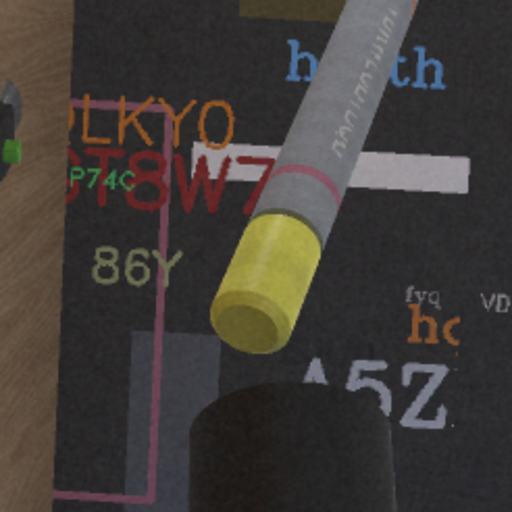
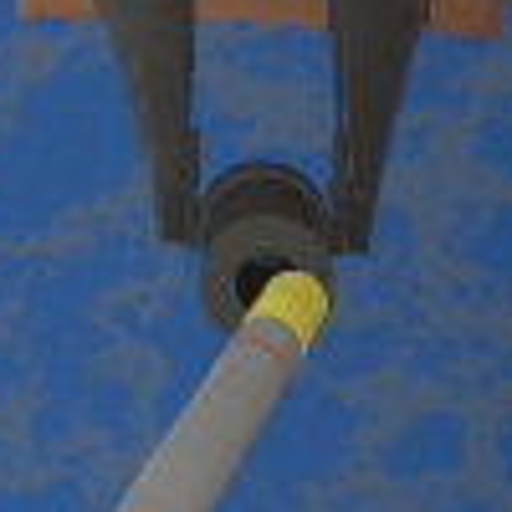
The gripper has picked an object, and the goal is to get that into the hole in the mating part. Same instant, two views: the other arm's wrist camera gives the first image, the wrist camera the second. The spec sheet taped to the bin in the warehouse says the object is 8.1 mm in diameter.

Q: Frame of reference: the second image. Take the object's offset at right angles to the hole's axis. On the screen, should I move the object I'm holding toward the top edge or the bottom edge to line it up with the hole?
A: bottom
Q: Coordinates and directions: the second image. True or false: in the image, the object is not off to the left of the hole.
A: True
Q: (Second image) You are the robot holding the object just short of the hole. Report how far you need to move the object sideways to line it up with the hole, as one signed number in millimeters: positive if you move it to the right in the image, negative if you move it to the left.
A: -3.7 mm
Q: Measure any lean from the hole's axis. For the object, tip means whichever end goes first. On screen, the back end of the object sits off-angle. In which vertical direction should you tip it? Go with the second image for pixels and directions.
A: Up
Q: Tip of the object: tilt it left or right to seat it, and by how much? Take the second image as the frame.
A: Left by 16°
